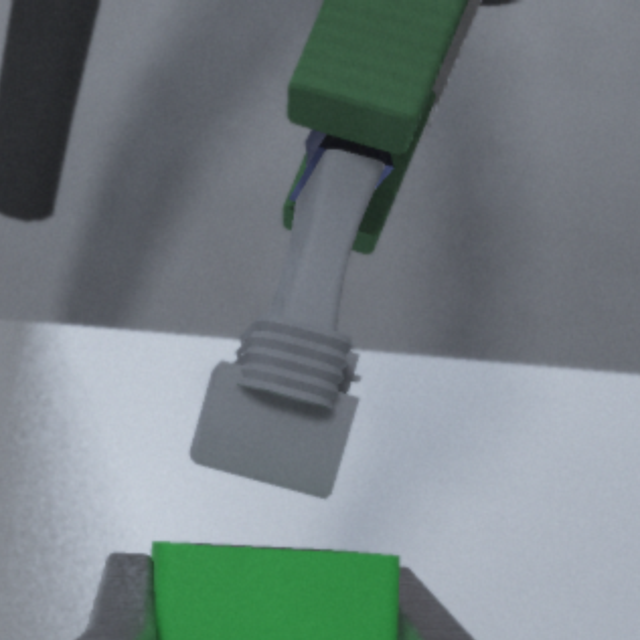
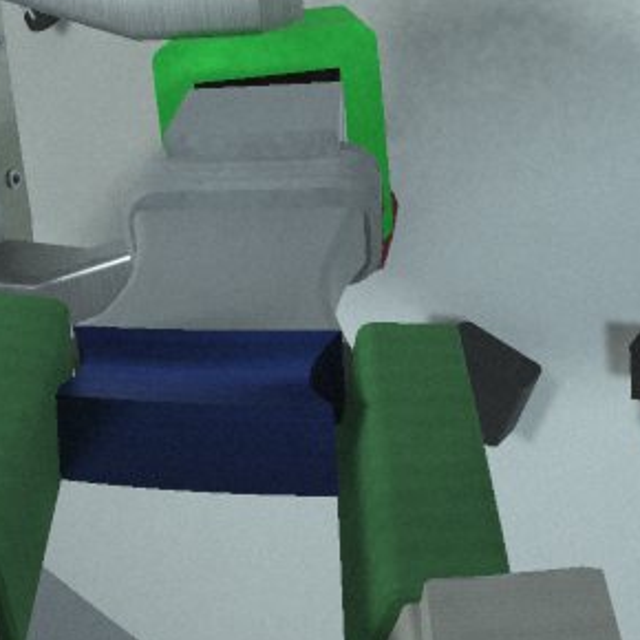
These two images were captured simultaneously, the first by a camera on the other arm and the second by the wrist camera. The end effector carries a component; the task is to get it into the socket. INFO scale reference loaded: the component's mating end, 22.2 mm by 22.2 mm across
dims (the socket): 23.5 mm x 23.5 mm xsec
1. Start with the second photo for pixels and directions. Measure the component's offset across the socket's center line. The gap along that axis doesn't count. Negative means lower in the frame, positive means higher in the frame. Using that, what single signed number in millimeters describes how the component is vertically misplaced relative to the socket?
+1.9 mm
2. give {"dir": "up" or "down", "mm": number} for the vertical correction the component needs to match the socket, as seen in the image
{"dir": "down", "mm": 1.9}
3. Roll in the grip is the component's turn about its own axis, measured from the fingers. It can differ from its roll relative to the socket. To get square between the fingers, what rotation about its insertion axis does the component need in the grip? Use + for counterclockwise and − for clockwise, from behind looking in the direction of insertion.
-10.5°
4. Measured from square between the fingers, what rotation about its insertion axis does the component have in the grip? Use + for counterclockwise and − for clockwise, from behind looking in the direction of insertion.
10.5°
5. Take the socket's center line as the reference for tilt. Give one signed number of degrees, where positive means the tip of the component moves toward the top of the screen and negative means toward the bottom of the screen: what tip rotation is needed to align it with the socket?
-13.1
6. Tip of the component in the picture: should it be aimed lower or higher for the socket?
lower
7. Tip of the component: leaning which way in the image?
Right
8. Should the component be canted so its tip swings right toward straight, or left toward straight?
Left
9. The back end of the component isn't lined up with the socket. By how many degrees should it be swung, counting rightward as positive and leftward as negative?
+6.6°
